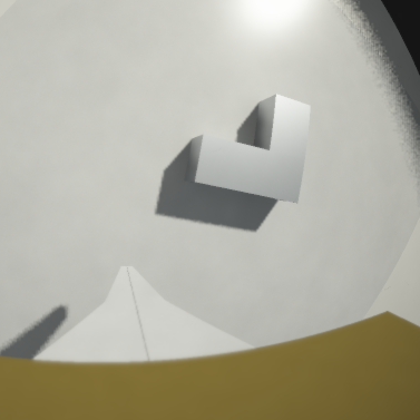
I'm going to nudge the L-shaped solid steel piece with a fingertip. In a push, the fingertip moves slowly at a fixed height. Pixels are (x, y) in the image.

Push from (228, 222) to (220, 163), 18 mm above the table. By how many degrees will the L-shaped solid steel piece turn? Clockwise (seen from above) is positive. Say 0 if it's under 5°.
23
